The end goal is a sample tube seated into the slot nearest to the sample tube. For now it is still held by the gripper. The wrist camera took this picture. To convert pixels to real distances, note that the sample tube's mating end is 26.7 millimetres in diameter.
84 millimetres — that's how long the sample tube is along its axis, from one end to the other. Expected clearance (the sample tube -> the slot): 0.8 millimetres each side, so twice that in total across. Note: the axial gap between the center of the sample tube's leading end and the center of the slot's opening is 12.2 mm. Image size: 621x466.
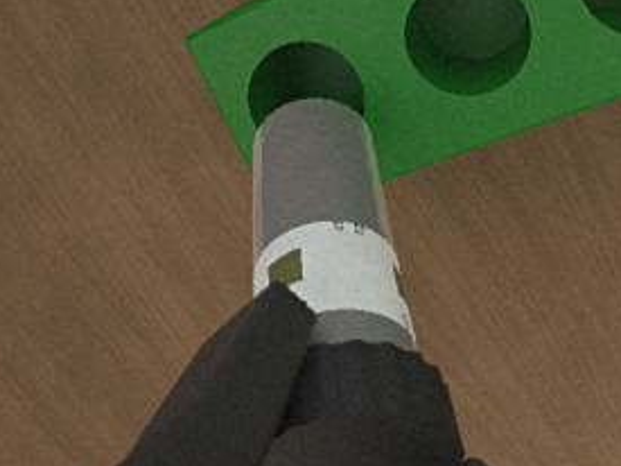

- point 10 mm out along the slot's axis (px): (295,113)
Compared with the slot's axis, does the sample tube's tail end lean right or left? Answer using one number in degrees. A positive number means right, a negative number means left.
14
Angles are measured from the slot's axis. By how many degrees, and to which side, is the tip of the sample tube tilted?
14° to the left
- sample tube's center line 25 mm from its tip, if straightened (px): (284,191)
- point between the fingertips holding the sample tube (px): (357,421)
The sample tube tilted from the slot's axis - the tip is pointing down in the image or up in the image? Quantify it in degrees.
16 degrees up
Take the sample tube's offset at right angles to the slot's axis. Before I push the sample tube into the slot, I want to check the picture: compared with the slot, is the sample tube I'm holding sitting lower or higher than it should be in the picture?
lower
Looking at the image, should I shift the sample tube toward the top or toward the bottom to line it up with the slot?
Shift it toward the top of the image.
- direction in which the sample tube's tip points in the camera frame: [-0.24, -0.68, 0.69]
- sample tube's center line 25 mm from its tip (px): (320,219)
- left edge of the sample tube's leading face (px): (259,157)
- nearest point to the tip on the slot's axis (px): (292,116)
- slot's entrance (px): (305,100)
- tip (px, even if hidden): (312,147)
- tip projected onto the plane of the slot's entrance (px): (323,130)
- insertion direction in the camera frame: [0.00, -0.48, 0.88]
